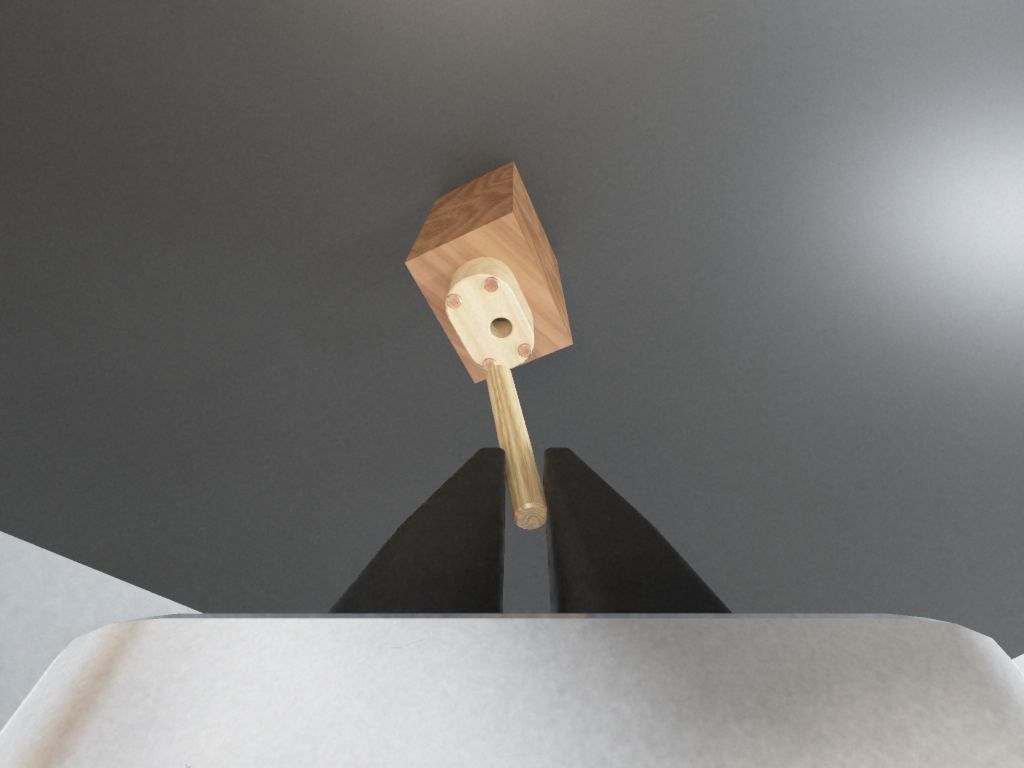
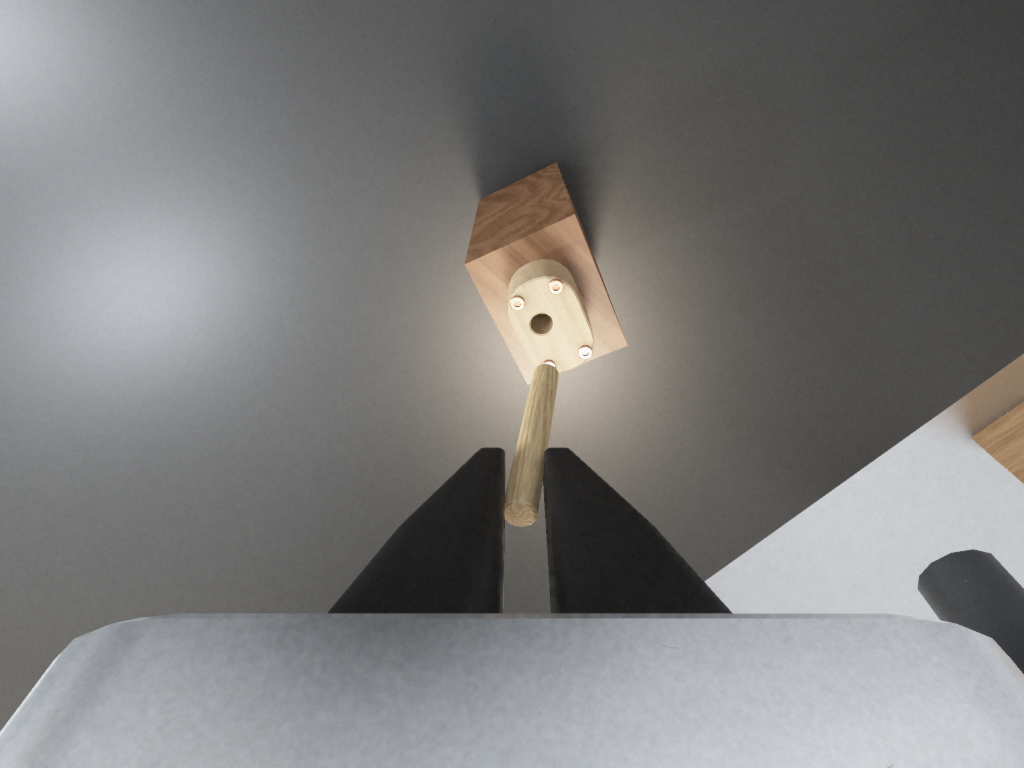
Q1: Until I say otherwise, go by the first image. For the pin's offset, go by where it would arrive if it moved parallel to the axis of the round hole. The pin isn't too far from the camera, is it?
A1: No, it isn't.

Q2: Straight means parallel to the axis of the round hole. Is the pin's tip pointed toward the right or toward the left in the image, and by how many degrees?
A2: Toward the left, 8°

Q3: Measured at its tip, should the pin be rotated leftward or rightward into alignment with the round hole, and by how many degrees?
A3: Rightward, 8°
